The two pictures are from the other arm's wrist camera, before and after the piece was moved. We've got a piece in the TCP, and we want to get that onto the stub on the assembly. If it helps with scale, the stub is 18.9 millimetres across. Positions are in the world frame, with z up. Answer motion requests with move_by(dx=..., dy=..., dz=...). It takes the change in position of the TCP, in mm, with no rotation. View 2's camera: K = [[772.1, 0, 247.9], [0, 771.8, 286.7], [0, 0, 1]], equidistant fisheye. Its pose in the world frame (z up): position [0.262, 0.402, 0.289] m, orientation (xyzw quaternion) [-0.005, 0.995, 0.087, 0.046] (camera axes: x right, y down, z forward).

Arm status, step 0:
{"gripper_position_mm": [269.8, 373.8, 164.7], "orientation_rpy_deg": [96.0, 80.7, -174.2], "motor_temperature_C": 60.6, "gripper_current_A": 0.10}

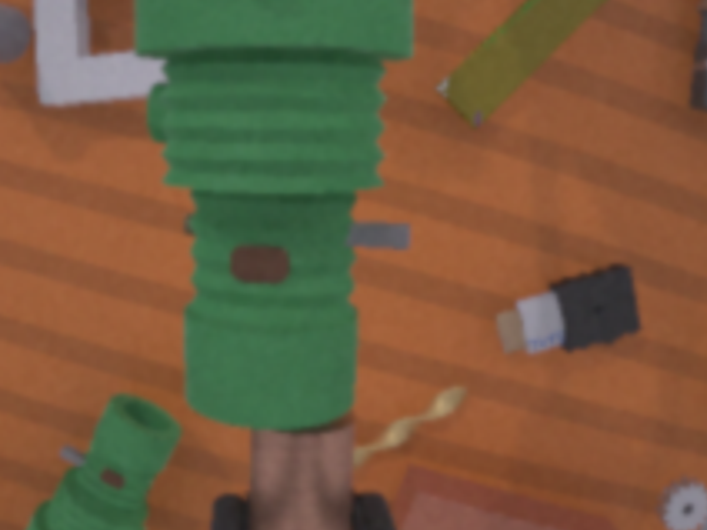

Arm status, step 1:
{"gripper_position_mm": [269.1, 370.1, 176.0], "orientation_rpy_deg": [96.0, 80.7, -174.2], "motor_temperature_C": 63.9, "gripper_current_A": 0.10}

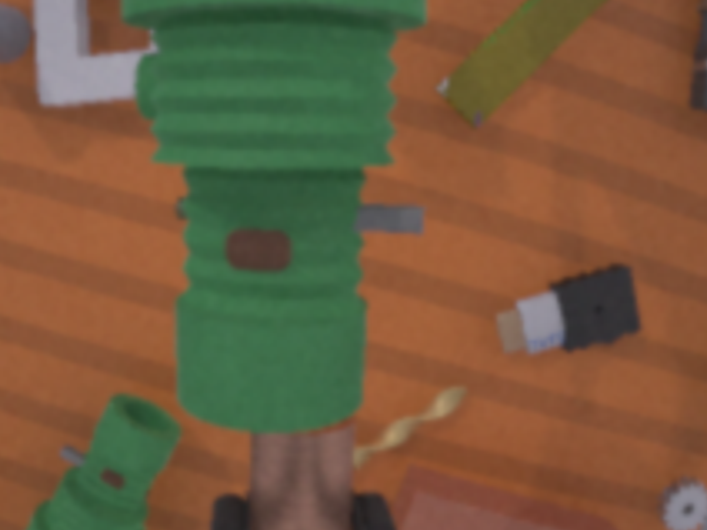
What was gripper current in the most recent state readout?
0.10 A
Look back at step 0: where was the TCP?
[269.8, 373.8, 164.7]
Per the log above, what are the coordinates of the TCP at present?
[269.1, 370.1, 176.0]
